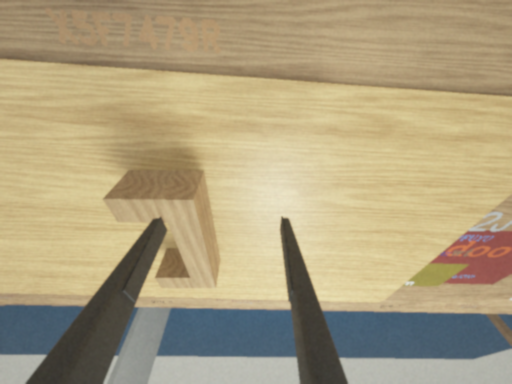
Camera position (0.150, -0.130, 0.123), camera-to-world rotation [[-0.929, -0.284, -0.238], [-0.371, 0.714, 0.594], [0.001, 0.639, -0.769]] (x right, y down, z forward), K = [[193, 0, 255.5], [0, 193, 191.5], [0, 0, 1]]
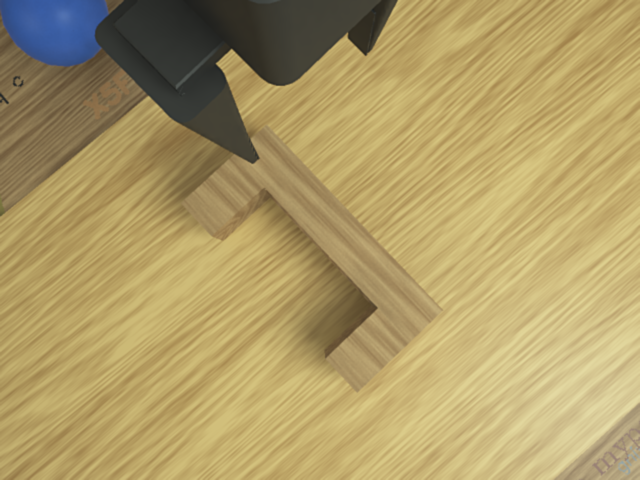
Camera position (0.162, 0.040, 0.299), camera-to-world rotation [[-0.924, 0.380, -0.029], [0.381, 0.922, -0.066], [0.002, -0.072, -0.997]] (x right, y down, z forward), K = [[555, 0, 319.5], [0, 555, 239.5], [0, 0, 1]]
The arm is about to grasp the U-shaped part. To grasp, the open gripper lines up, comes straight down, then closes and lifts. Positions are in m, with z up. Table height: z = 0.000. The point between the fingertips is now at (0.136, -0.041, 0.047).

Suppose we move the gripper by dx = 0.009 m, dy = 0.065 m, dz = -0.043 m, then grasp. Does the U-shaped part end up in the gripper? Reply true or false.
true

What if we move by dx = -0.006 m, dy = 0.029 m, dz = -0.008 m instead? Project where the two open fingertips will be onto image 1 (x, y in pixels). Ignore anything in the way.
(174, 241) and (269, 241)

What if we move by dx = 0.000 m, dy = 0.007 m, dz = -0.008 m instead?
(168, 220) and (274, 220)

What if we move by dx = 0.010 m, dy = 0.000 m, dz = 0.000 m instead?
(147, 219) and (265, 218)
